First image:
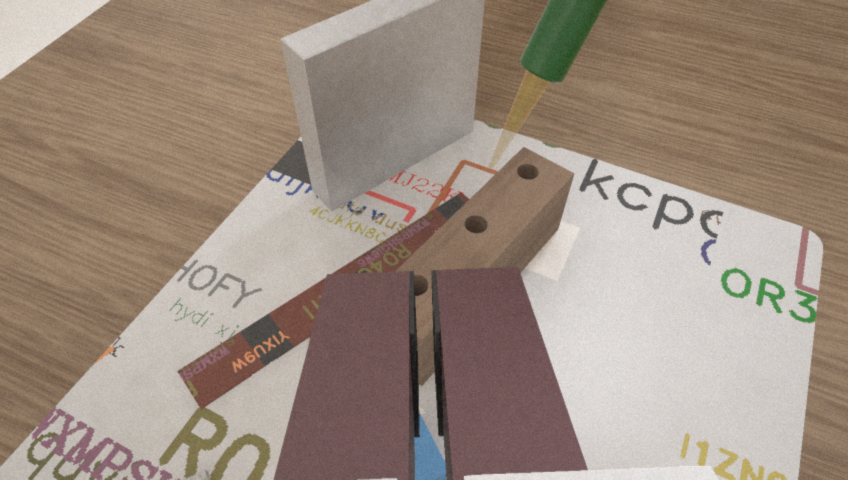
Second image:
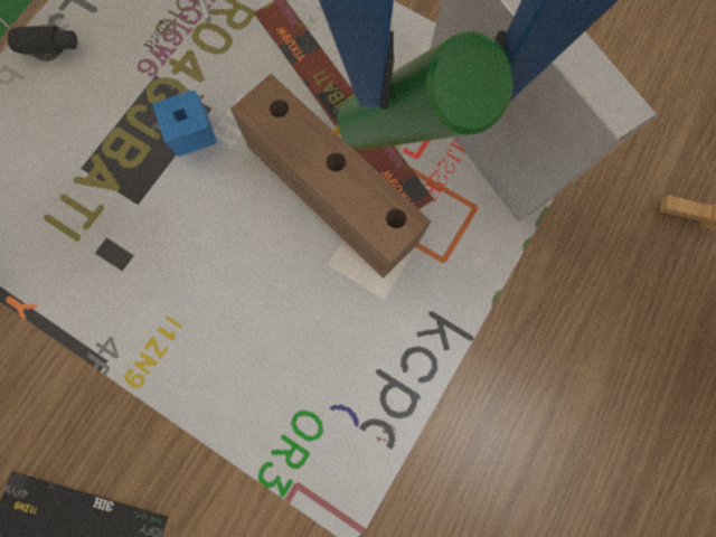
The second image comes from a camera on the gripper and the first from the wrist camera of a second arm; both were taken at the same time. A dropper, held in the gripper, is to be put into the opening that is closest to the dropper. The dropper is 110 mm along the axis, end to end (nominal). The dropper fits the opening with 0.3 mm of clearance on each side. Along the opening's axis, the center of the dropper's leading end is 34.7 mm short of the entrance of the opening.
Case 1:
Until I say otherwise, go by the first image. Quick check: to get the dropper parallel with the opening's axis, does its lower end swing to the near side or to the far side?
Far side
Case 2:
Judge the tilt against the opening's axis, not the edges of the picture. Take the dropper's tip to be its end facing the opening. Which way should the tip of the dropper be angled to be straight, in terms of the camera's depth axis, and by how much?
Away from the camera, 22°
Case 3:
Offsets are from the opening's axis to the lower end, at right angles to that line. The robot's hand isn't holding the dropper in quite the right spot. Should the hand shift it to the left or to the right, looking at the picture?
It should shift it to the left.
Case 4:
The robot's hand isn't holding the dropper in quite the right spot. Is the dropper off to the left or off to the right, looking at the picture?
It's off to the right.
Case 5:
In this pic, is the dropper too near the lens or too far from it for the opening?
Too far
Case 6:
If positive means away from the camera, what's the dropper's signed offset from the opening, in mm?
+1.0 mm
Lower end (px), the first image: (490, 167)
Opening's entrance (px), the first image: (476, 224)
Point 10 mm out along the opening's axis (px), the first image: (477, 209)
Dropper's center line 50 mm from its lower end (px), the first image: (553, 47)
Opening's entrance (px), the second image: (336, 162)
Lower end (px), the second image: (334, 132)
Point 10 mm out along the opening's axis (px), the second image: (335, 152)
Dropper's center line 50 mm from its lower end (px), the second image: (371, 119)
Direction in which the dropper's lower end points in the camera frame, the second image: [-0.26, -0.22, 0.94]
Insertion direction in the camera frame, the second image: [0.00, 0.20, 0.98]
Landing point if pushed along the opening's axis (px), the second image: (336, 168)
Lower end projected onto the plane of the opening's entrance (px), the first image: (483, 223)
